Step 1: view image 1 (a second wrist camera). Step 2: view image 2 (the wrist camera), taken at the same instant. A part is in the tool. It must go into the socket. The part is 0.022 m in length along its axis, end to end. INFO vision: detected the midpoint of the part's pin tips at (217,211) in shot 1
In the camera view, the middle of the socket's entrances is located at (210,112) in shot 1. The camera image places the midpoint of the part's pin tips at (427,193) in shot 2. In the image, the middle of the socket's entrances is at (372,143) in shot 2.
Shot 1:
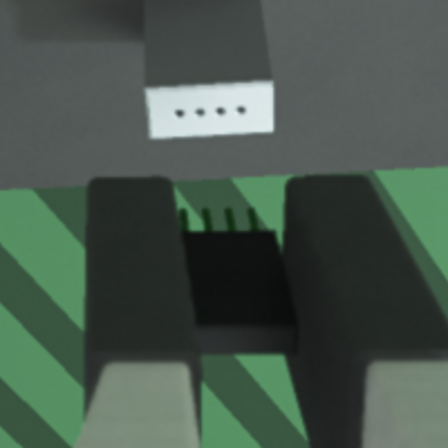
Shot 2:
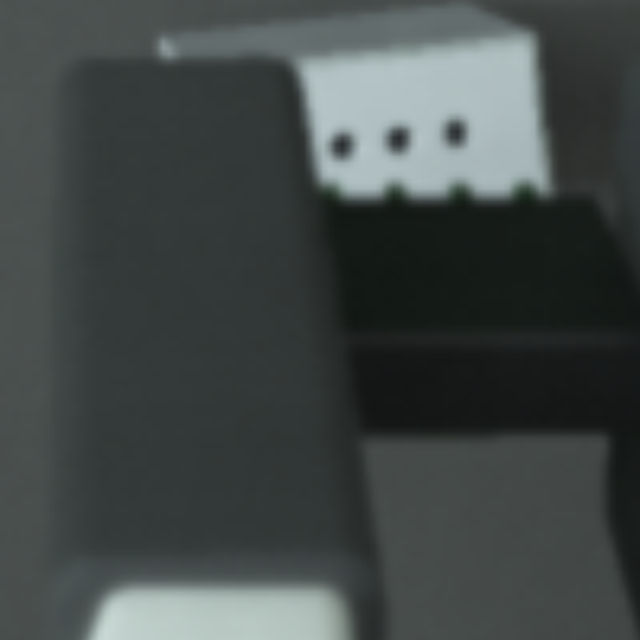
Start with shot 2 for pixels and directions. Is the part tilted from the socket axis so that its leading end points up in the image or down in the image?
up
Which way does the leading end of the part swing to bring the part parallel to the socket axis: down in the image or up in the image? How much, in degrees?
down, 9.7°
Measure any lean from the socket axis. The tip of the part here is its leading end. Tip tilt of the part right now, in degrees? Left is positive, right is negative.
-2.1°
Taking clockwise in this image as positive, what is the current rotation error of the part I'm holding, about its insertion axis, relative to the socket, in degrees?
+5.3°
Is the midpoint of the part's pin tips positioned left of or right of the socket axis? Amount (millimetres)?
0 mm
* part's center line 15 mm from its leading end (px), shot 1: (231,296)
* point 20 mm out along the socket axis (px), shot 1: (218,227)
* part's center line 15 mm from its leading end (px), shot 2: (471,318)
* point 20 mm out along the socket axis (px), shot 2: (436,199)
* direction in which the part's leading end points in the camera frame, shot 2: [0.01, -0.12, 0.99]
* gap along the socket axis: 18 mm
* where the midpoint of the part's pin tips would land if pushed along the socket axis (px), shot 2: (372,145)
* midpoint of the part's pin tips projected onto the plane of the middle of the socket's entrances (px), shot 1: (210,111)
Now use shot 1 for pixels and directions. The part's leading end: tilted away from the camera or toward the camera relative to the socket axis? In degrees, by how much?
away, 9.4°
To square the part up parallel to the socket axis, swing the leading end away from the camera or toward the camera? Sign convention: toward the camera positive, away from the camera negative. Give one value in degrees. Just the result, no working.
9.4
